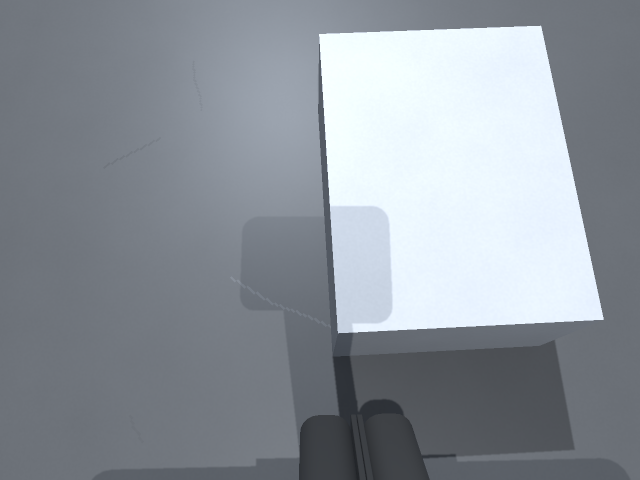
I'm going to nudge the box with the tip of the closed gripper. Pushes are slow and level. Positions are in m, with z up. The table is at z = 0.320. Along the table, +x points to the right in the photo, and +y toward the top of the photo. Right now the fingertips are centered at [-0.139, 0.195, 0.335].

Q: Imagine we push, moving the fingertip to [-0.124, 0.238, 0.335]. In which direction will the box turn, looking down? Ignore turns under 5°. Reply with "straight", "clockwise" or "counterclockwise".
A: straight
